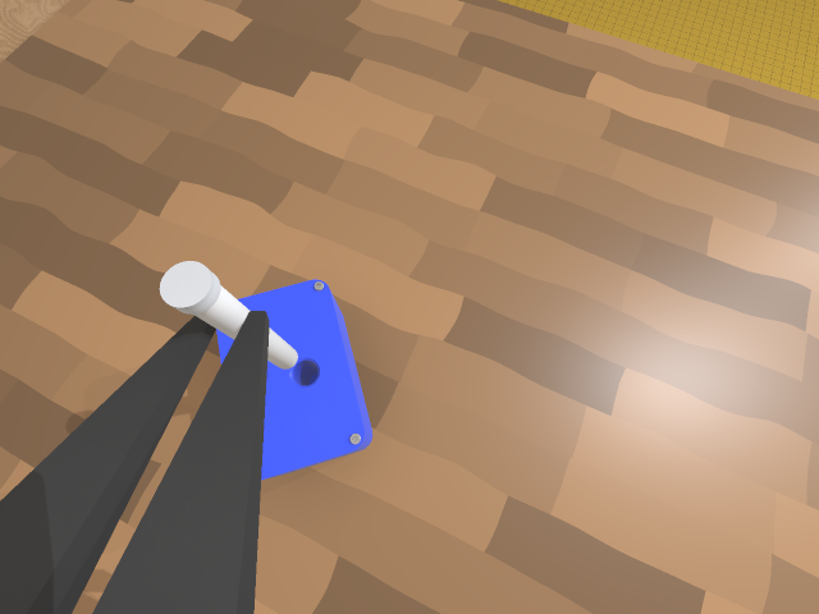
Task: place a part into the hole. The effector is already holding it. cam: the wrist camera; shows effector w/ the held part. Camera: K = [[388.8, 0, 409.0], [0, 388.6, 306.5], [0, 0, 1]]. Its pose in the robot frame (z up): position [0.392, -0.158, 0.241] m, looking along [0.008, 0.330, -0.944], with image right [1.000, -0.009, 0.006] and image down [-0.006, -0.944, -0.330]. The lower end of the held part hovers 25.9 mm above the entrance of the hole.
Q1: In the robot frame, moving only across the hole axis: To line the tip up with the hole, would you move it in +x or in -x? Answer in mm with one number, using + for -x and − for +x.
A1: -2.2

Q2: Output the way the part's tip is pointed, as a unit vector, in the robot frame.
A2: [-0.01, -0.01, -1.00]

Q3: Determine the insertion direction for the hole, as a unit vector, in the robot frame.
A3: [0.00, 0.00, -1.00]

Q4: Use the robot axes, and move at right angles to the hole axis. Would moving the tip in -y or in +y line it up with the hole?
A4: -y

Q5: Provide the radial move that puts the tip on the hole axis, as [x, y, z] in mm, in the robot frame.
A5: [2.2, -2.4, 0.0]

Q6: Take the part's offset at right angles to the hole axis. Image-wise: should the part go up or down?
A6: Down

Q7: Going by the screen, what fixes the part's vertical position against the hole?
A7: Bring it lower

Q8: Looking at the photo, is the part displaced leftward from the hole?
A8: Yes

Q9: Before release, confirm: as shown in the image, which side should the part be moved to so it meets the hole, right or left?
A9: Right
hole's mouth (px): (304, 372)
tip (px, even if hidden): (286, 358)
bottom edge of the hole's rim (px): (303, 385)
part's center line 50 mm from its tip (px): (246, 328)
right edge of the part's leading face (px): (297, 358)
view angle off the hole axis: 17 degrees
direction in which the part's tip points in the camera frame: [-0.01, 0.34, 0.94]
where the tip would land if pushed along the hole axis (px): (300, 368)
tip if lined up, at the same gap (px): (291, 363)
